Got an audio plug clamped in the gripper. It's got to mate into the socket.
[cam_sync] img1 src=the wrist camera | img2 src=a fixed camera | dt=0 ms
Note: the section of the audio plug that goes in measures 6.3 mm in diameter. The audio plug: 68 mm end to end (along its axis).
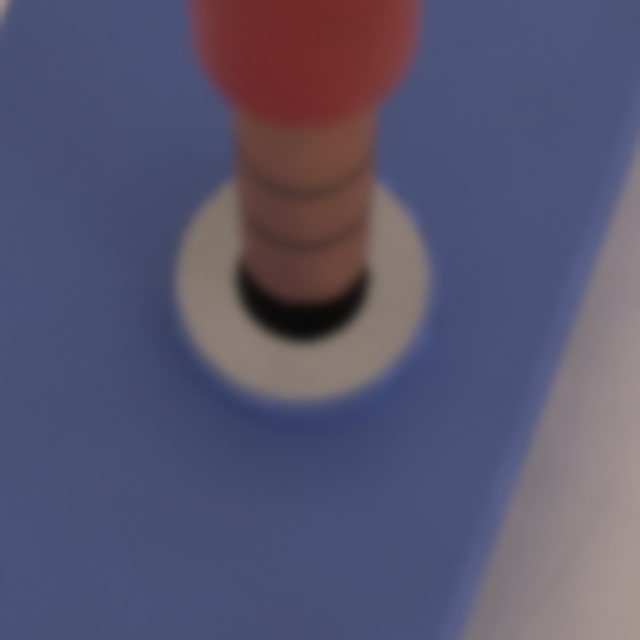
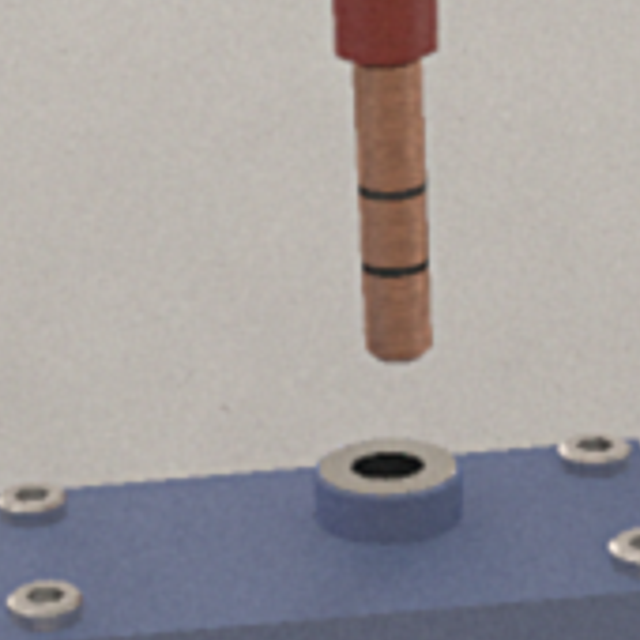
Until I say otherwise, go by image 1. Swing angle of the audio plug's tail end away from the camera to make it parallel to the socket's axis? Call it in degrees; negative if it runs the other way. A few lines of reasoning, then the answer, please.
Tip at (305, 245)
30 mm back along its center line: (305, 21)
If it were straight, that would be at (304, 31)
The difference has a component of 9.4 px further from the camera
At about 22.57 px/mm, that's 9.4 / 22.57 = 0.4 mm
Its tail end leans asin(0.4 / 30) = 1° that way, so its tip points nearer to the camera
=> -1
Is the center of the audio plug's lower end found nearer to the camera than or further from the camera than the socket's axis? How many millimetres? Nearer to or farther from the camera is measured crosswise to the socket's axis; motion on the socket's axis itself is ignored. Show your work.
Image 1: tip at (305, 245), socket at (302, 278)
Image 2: tip at (399, 355), socket at (387, 466)
Let g be the gap along the axis, d the offset away from image 1's camera, and s the offset to the right in image 1
s ≈ 0.1 mm
In image 1 it looks 1.6 mm out along the axis: 0.29 g + 0.96 d = 1.6
In image 2 it looks 10.5 mm out along the axis: 0.91 g - 0.19 d + 0.36 s = 10.5
Solving: g = 11.1 mm, d = -1.7 mm
=> 1.7 mm nearer
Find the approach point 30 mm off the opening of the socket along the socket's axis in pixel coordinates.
(301, 83)
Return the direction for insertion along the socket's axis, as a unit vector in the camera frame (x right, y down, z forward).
[0.02, 0.30, 0.95]
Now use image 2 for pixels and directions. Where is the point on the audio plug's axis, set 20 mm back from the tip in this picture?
(390, 153)
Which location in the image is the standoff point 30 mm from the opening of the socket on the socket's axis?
(378, 168)
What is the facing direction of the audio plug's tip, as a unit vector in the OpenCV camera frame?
[0.10, 0.91, 0.41]
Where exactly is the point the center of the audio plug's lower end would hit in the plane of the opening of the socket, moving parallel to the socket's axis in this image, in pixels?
(401, 462)
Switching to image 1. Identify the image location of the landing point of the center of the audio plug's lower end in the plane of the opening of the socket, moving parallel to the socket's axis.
(305, 308)
